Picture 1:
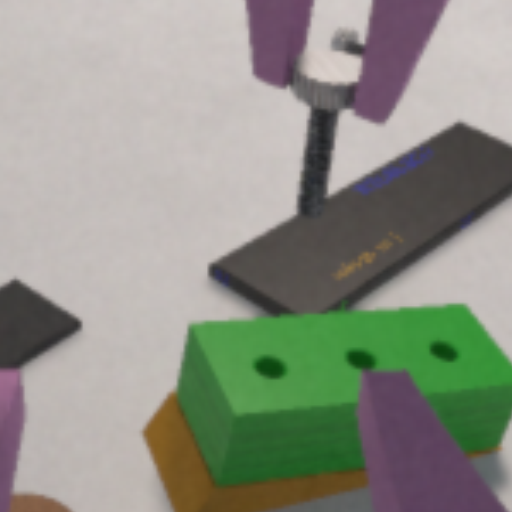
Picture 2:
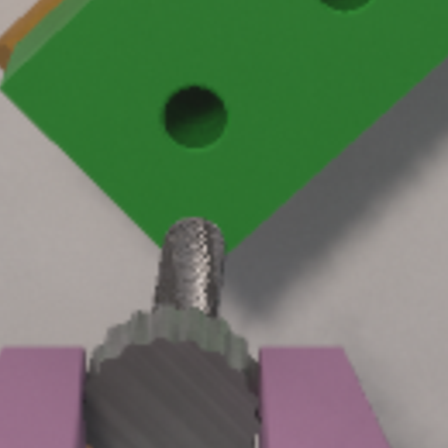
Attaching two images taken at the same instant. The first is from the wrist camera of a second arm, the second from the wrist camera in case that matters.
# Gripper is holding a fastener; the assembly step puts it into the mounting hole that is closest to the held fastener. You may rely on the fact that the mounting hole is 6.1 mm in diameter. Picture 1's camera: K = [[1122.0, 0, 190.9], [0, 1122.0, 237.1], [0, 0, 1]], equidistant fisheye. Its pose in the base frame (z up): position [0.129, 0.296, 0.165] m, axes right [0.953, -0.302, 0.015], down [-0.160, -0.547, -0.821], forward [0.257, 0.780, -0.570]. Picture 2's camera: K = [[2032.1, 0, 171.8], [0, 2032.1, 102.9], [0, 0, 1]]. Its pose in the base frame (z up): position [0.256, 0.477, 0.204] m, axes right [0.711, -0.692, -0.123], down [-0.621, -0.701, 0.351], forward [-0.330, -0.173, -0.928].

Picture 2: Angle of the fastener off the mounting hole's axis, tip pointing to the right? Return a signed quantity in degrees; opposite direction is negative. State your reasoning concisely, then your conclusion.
Tip at (194, 244)
20 mm back along its center line: (177, 364)
If it were straight, that would be at (193, 338)
The difference has a component of 15.7 px to the left
At about 14.55 px/mm, that's 15.7 / 14.55 = 1.1 mm
Its back end leans asin(1.1 / 20) = 3° that way, so its tip points to the right
=> +3
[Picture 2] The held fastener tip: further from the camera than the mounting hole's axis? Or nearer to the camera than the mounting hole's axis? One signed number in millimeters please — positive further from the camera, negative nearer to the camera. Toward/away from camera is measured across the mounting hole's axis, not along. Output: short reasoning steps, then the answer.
Picture 2: tip at (194, 244), mounting hole at (195, 118)
Picture 1: tip at (309, 211), mounting hole at (270, 366)
Let g be the gap along the axis, d the offset away from picture 2's camera, and s the offset to the right in picture 2
s ≈ 0.1 mm
In picture 2 it looks 9.8 mm out along the axis: 0.26 g + 0.97 d = 9.8
In picture 1 it looks 27.2 mm out along the axis: 0.8 g - 0.59 d - 0.15 s = 27.2
Solving: g = 34.6 mm, d = 0.8 mm
=> +0.8
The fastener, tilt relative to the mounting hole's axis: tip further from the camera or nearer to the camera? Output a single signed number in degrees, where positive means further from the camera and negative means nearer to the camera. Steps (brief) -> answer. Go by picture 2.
If it were straight, the fastener would be seen about 19° from end-on
It's seen about 25° from end-on
Its back end leans 25 - 19 = 6° further from the camera, so its tip points nearer to the camera
=> -6
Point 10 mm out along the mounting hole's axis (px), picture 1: (281, 324)
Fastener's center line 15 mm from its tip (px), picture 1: (321, 135)
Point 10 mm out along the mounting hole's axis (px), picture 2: (194, 147)
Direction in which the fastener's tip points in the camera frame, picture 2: [0.07, -0.35, 0.94]
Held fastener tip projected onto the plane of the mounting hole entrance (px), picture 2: (196, 126)
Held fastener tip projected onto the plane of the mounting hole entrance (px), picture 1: (269, 369)
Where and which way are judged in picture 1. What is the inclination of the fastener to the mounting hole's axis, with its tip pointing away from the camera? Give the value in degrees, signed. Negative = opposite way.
+5
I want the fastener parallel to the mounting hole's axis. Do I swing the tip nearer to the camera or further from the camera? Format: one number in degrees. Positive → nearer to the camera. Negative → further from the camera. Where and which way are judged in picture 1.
+5
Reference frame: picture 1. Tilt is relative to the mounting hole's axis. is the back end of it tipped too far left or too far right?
left
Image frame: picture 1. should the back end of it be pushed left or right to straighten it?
right
